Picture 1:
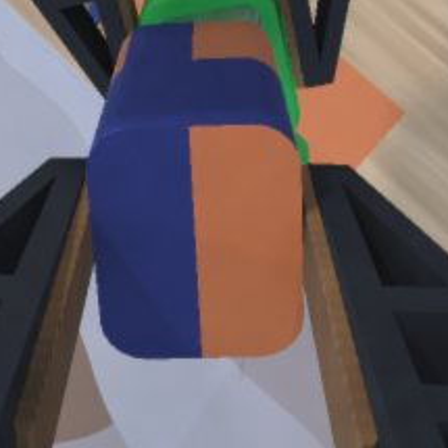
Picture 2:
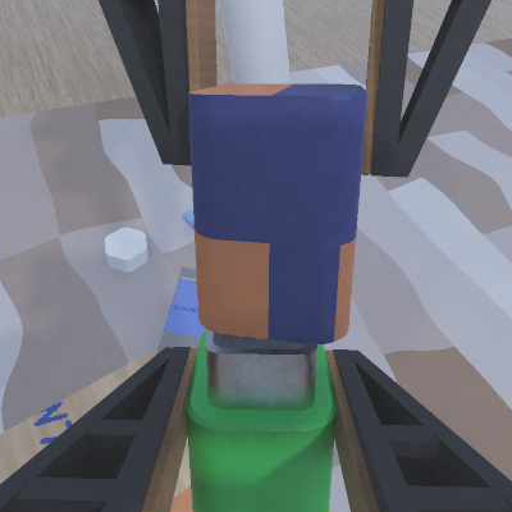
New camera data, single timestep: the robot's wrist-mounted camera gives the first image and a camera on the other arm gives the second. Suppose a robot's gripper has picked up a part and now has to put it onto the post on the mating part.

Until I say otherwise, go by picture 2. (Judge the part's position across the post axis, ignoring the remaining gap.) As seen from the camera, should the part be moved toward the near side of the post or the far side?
far

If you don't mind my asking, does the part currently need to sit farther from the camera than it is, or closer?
farther

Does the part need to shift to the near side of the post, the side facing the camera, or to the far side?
far

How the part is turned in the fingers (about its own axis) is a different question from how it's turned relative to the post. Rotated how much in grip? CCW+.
+3.7°

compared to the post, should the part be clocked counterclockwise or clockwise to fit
counterclockwise

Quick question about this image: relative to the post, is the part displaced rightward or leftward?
It's displaced rightward.

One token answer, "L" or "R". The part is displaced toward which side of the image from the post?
R
